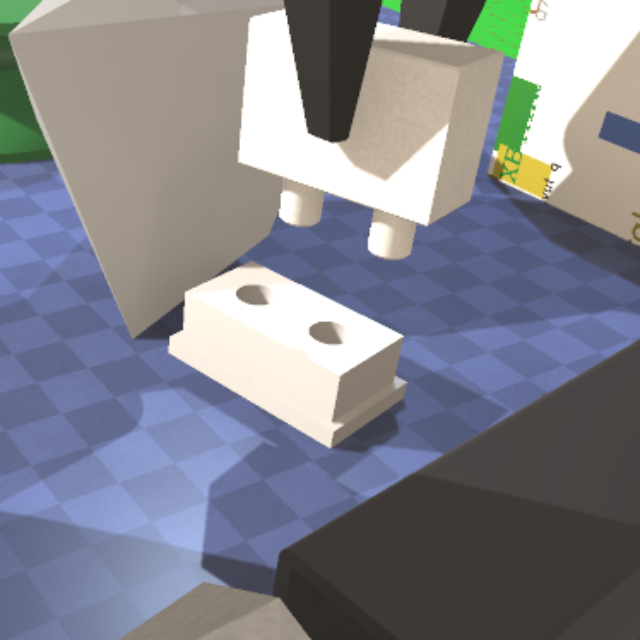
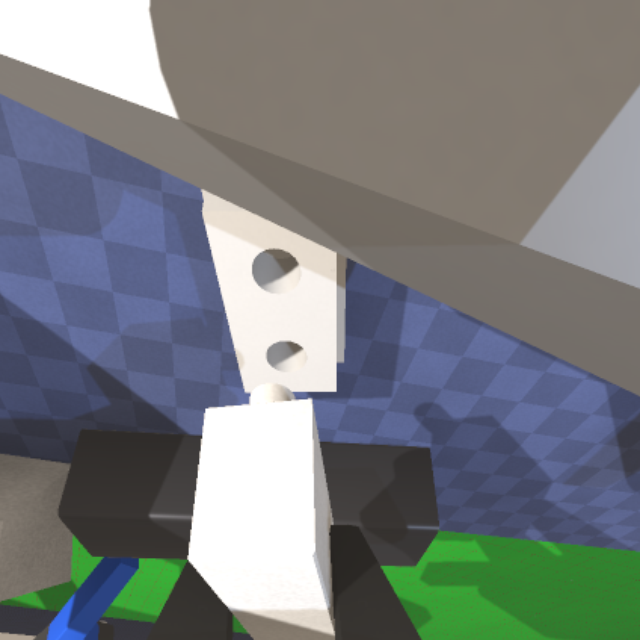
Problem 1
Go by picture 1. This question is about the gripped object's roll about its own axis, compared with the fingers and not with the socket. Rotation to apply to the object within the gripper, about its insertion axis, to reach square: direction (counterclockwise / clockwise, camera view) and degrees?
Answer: clockwise, 9.5°
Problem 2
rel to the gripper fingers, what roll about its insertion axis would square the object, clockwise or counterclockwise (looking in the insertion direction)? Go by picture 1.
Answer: clockwise
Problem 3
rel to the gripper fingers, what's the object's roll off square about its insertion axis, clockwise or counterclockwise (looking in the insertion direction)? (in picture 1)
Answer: counterclockwise
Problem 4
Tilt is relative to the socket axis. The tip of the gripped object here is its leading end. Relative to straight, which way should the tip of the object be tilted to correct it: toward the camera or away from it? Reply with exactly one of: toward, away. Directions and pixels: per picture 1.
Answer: away
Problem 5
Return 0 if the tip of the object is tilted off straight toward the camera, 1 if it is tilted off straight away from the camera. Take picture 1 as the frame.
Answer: 0
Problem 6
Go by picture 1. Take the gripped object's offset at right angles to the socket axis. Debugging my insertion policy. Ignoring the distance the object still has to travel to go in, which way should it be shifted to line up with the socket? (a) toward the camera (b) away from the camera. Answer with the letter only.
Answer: b
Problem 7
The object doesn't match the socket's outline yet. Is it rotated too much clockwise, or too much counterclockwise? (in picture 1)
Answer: It's rotated too much counterclockwise.
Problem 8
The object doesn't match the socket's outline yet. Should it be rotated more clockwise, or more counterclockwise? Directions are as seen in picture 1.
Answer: It should be rotated more clockwise.
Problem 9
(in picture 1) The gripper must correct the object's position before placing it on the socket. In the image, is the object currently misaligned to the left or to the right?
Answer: To the right
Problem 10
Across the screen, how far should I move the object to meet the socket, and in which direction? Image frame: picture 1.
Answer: 7 mm to the left
